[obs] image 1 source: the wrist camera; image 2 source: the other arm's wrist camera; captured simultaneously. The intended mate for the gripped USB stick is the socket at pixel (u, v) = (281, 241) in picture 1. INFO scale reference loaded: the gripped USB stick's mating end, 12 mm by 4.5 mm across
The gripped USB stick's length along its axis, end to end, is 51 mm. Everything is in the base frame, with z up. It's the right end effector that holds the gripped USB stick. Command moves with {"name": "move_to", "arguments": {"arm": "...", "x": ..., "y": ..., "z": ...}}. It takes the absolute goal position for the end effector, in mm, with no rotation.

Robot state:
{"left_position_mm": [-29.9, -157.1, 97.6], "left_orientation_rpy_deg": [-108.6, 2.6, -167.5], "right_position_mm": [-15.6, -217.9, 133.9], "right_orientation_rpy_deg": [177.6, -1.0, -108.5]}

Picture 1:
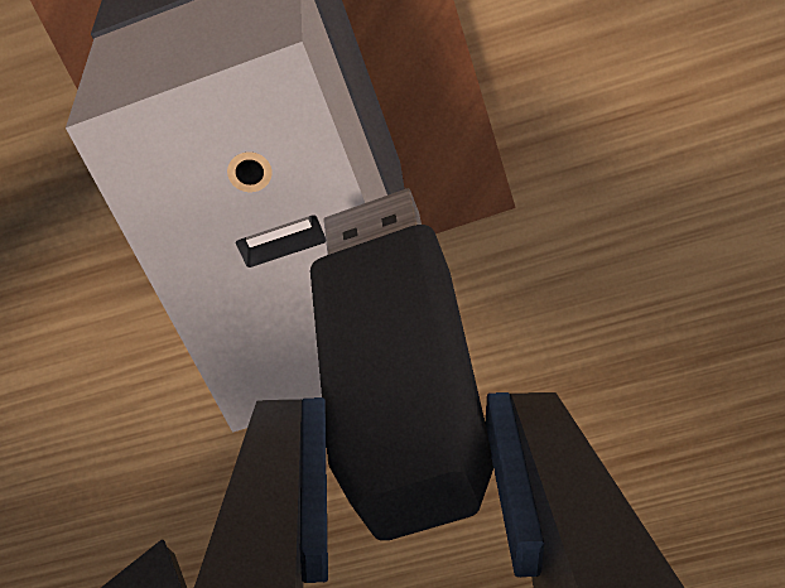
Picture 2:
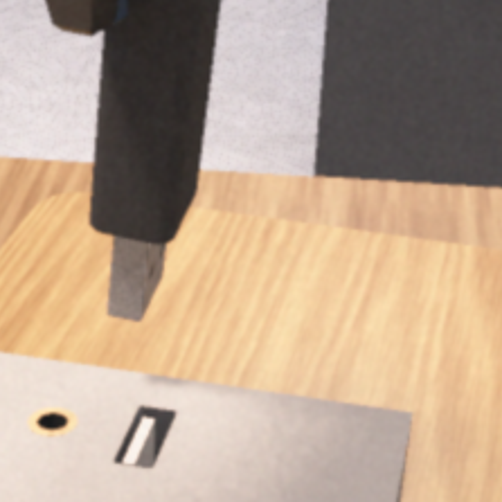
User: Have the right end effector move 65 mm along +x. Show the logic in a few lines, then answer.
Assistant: Now at [-15.6, -217.9, 133.9]
Move by [65.0, 0.0, 0.0]
x: -15.6 + 65.0 = 49.4
y: -217.9 + 0.0 = -217.9
z: 133.9 + 0.0 = 133.9
=> {"name": "move_to", "arguments": {"arm": "right", "x": 49.4, "y": -217.9, "z": 133.9}}

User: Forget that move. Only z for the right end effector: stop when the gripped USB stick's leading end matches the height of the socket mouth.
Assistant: {"name": "move_to", "arguments": {"arm": "right", "x": -15.6, "y": -217.9, "z": 123.6}}
